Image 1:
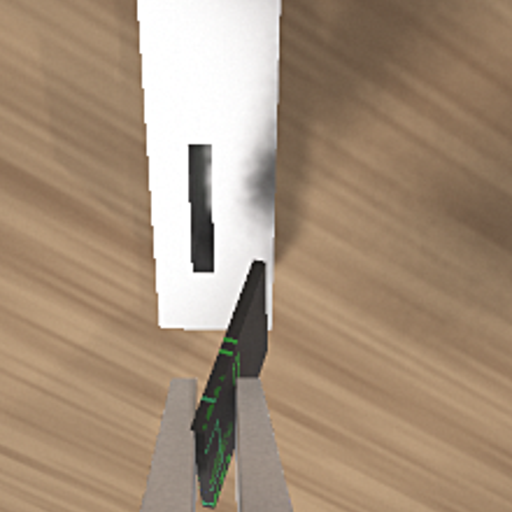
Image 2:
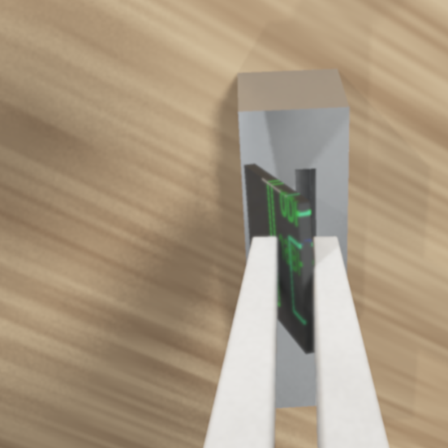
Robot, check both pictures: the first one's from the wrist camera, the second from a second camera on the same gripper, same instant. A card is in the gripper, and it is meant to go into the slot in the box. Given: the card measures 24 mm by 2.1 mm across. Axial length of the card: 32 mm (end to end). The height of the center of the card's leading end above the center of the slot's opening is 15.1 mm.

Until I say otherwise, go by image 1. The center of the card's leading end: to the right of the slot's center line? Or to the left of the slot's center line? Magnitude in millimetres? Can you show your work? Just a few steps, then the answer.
Leading end at x=261, y=306, slot at x=201, y=211
Gap along the axis ≈ 15.1 mm
Pushed straight in, it lands at x=262, y=257
Its miss has a component of 65.3 px to the right
Scale that way ≈ 5.6 px/mm
Offset = 65.3 / 5.6 = 11.7 mm
Answer: 11.7 mm right
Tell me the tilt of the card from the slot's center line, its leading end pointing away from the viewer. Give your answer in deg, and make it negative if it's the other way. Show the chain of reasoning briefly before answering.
Leading end at x=261, y=306
30 mm back along its center line: x=206, y=461
If it were straight, that would be at x=256, y=432
The difference has a component of 42.7 px away from the viewer
At about 4.92 px/mm, that's 42.7 / 4.92 = 8.7 mm
Its tail end leans asin(8.7 / 30) = 17° that way, so its leading end points toward the viewer
Answer: -17
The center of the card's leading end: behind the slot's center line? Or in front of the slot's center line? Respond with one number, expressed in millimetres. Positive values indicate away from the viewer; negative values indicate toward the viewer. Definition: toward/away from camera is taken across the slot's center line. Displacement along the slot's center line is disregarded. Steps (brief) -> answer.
Image 1: leading end at x=261, y=306, slot at x=201, y=211
Image 2: leading end at x=253, y=226, slot at x=306, y=224
Let g be the gap along the axis, d the offset away from image 1's camera, and s the offset to the right in image 1
s ≈ 11.7 mm
In image 1 it looks 14.2 mm out along the axis: 0.51 g + 0.86 d - 0.06 s = 14.2
In image 2 it looks -1.0 mm out along the axis: 0.53 g - 0.83 d - 0.17 s = -1.0
Solving: g = 15.0 mm, d = 8.4 mm
Answer: +8.4
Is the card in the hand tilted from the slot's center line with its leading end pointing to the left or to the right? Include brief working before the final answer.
Leading end at x=261, y=306
30 mm back along its center line: x=206, y=461
If it were straight, that would be at x=256, y=432
The difference has a component of 46.3 px to the left
At about 6.93 px/mm, that's 46.3 / 6.93 = 6.7 mm
Its tail end leans asin(6.7 / 30) = 13° that way, so its leading end points to the right
Answer: Right
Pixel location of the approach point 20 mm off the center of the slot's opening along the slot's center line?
x=191, y=275
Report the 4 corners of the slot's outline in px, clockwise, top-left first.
x=186, y=143, x=211, y=143, x=214, y=273, x=191, y=272
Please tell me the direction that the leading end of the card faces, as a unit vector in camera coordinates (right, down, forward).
[0.29, -0.77, 0.57]
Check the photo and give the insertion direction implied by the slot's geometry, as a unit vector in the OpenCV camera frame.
[0.06, -0.59, 0.80]
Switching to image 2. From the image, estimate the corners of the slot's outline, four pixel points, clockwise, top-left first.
x=295, y=169, x=316, y=168, x=316, y=275, x=297, y=276
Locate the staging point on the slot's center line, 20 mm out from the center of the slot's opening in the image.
x=314, y=280
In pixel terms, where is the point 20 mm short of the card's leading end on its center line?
x=285, y=257
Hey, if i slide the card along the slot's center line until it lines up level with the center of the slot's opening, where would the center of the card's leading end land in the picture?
x=251, y=187
